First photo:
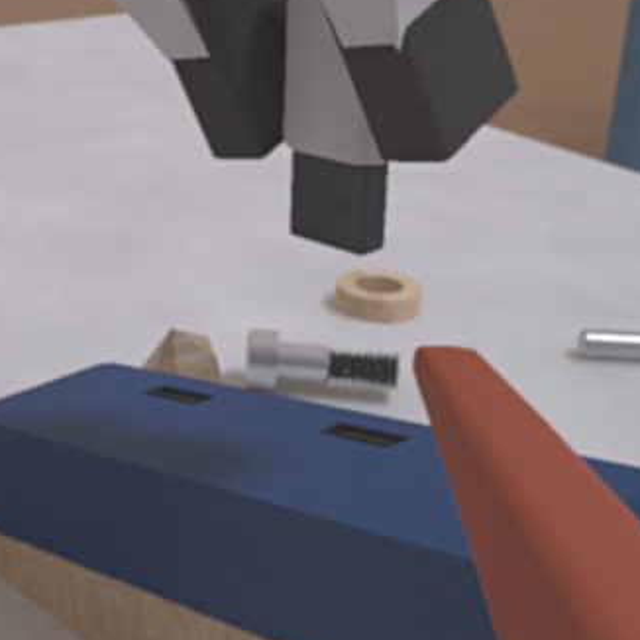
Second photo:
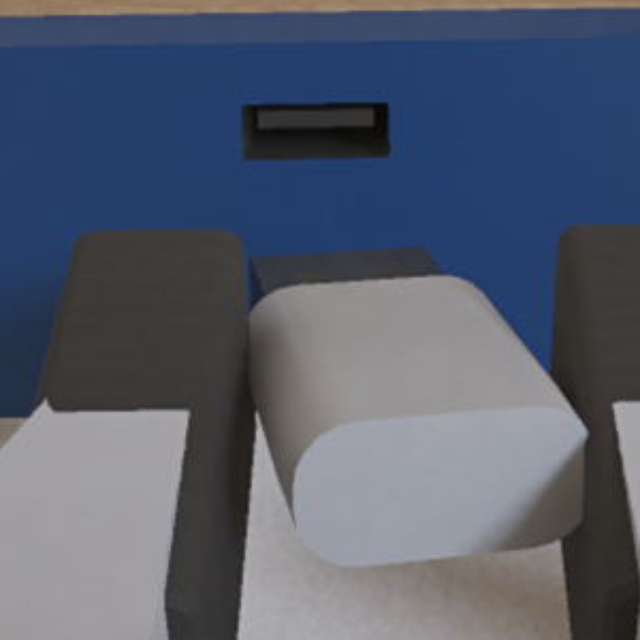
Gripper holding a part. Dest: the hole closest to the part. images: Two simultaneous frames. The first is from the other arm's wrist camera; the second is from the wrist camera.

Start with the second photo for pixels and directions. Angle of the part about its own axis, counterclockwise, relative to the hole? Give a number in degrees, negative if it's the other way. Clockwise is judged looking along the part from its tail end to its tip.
0

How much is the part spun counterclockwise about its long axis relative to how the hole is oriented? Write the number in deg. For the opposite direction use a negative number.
0

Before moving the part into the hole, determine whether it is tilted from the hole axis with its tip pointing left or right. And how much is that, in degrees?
11° left

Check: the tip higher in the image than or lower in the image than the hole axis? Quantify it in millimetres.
4.8 mm lower

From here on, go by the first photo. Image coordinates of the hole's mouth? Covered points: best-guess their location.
[363, 434]

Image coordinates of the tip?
[335, 242]

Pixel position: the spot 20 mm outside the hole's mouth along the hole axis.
[349, 291]

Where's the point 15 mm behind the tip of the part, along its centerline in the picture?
[340, 127]

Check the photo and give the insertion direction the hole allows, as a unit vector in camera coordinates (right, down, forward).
[0.14, 0.97, 0.18]

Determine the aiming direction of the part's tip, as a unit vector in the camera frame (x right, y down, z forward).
[0.03, 0.94, 0.33]

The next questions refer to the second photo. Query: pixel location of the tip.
[338, 282]

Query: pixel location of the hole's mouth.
[315, 131]

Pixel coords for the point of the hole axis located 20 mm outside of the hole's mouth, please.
[303, 186]

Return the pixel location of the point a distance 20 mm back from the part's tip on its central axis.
[391, 382]

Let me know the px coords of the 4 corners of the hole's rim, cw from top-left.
[240, 104], [389, 101], [390, 157], [242, 160]

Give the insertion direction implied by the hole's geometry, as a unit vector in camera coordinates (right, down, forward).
[-0.05, -0.21, 0.98]

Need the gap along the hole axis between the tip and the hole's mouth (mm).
28.0

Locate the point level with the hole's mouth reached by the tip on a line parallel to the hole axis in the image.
[349, 187]

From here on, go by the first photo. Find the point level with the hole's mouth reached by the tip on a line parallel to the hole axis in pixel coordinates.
[355, 449]
